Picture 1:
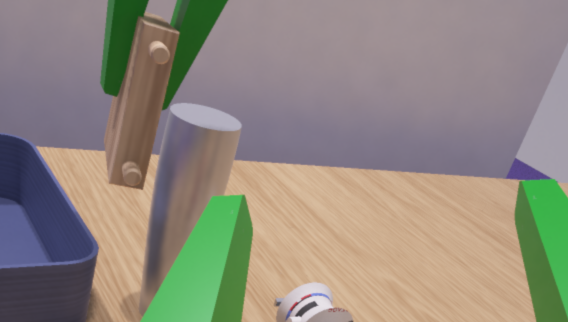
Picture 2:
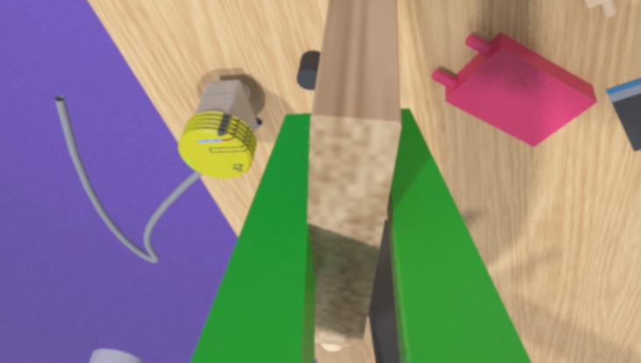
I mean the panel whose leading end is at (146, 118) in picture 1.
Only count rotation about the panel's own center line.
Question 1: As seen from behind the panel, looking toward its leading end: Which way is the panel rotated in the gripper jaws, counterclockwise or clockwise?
Clockwise
